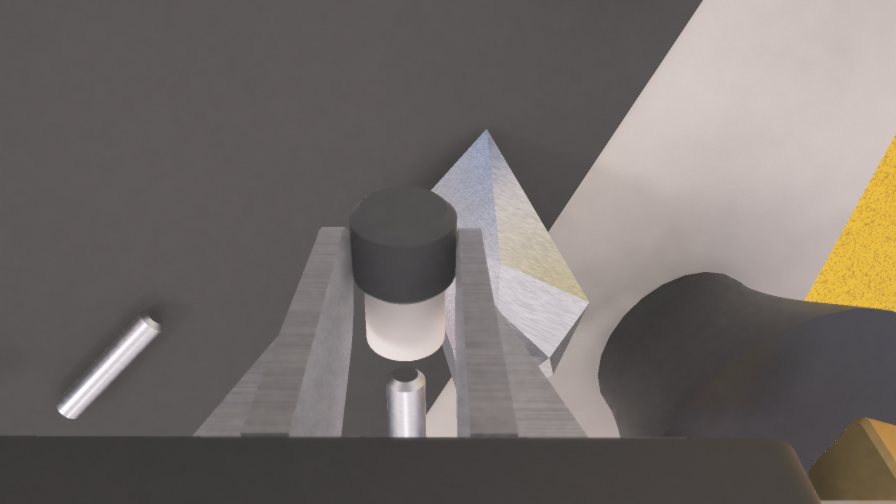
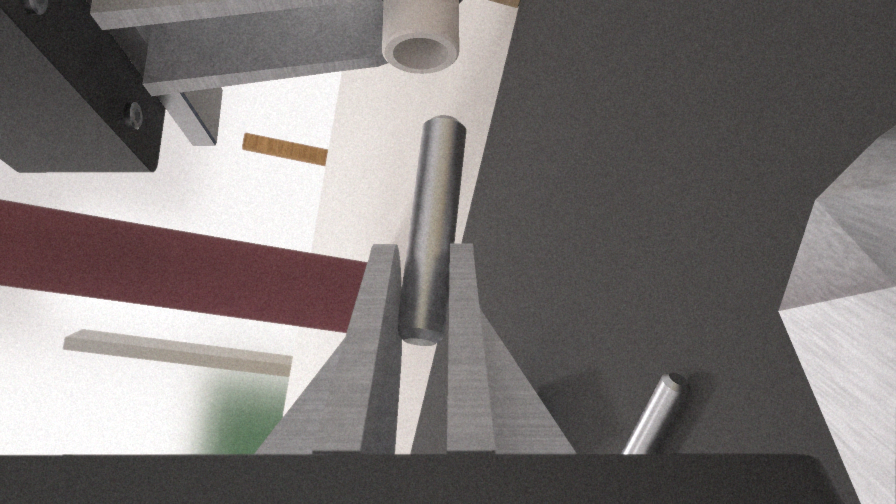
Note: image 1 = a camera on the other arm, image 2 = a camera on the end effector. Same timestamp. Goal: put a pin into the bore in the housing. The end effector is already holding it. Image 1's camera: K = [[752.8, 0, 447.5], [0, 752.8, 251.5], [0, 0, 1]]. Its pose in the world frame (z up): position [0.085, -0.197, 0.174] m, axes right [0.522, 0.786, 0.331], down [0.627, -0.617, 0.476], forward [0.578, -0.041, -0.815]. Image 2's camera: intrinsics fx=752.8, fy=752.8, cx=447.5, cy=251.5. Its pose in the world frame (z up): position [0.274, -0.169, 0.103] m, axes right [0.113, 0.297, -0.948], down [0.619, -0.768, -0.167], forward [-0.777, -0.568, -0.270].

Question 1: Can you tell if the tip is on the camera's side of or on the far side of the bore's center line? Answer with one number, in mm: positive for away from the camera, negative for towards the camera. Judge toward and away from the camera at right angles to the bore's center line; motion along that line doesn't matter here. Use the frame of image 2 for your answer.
0.3
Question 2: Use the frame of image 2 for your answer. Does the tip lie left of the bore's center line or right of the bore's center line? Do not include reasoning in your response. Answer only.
right
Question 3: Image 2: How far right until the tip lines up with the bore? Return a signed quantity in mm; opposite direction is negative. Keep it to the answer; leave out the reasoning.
-4.0
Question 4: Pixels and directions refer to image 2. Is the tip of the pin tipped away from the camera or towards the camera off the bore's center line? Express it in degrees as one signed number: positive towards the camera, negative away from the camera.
-1
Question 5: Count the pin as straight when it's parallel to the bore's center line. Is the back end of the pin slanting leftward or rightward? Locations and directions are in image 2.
It slants leftward.
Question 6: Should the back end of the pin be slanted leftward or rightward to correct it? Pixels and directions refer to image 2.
It should be slanted rightward.
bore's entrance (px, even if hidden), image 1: (405, 336)
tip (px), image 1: (405, 374)
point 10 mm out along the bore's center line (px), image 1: (406, 381)
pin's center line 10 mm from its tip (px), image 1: (406, 418)
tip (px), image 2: (445, 122)
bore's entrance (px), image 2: (420, 54)
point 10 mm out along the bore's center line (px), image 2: (419, 109)
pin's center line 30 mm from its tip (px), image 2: (423, 307)
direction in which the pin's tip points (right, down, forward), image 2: [0.10, -0.94, 0.33]
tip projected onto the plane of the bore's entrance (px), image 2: (445, 55)
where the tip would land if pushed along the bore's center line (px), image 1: (404, 320)
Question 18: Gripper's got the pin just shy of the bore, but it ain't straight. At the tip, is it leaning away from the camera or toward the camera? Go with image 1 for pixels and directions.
Away
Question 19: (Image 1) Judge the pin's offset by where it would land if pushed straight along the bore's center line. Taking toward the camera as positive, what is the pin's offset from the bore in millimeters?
-4.0 mm
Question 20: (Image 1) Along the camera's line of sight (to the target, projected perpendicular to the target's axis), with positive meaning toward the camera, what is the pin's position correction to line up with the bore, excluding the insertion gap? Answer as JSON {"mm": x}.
{"mm": 4.0}
